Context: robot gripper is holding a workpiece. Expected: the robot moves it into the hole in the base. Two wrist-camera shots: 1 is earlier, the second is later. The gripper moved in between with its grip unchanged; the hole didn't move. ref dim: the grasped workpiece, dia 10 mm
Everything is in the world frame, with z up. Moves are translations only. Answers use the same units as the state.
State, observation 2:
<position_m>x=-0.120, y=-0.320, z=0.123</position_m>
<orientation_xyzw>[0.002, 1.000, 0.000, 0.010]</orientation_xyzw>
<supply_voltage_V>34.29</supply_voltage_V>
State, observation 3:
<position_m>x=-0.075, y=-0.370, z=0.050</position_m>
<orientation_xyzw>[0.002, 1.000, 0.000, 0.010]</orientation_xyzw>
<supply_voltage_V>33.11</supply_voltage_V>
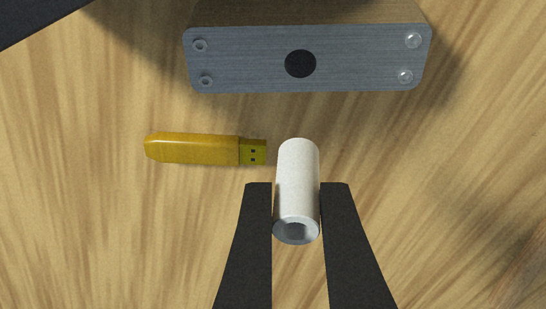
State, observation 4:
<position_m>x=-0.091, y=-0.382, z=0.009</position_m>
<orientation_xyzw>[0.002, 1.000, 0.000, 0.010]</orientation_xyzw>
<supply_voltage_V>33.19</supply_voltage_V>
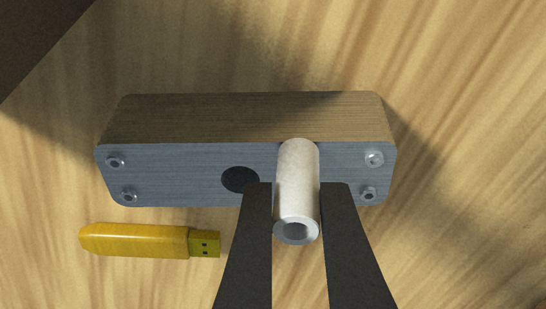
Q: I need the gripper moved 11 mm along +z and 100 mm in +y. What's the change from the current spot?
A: x=0.000, y=0.100, z=0.011

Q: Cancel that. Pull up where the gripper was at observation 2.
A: x=-0.120, y=-0.320, z=0.123
